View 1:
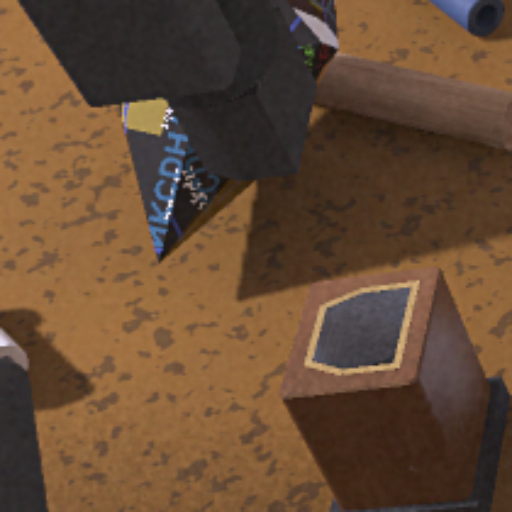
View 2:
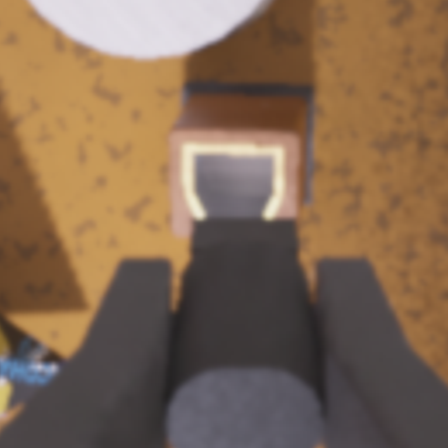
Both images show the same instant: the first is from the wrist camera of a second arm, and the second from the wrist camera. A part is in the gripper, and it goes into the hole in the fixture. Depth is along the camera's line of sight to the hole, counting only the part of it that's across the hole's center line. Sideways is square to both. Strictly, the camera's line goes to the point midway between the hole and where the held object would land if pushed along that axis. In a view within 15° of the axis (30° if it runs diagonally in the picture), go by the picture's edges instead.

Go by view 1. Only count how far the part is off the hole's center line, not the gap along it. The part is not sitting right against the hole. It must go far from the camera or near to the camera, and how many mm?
Far from the camera, by 6.5 mm.
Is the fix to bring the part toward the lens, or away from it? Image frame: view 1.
Away from the lens, 6.5 mm.
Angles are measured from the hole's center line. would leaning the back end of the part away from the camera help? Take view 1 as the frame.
yes
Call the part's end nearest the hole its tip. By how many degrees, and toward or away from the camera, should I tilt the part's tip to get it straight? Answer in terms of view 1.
6.1 degrees, toward the camera.
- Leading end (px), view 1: (261, 136)
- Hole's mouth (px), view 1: (360, 329)
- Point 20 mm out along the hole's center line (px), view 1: (310, 224)
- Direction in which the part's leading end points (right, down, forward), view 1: [0.23, 0.56, 0.80]
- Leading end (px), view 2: (244, 256)
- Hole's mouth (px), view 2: (233, 186)
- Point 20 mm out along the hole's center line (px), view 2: (219, 224)
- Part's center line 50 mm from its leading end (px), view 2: (245, 415)
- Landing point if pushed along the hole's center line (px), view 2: (267, 175)
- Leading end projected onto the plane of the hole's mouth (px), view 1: (368, 358)
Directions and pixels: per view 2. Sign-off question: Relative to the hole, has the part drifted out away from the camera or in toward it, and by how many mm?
In toward the camera, 4.0 mm
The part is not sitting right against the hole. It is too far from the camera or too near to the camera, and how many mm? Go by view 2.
Too near to the camera, by 4.0 mm.
